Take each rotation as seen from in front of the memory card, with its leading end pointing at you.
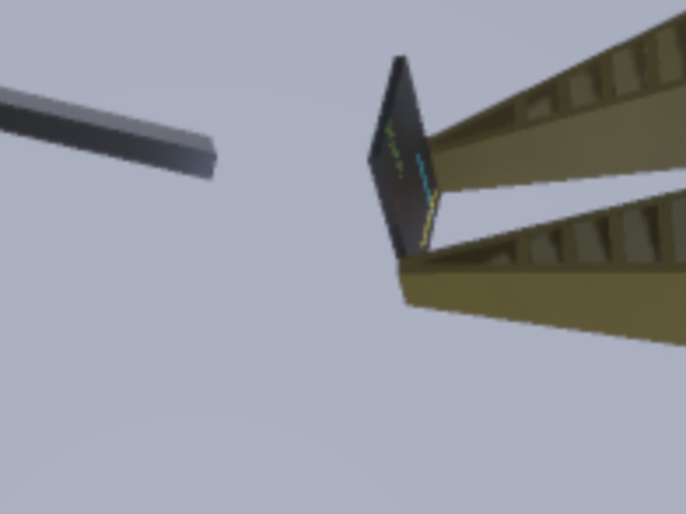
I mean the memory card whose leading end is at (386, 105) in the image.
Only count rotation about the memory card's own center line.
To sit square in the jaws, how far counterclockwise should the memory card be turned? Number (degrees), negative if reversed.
9

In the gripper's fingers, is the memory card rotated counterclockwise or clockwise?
Clockwise
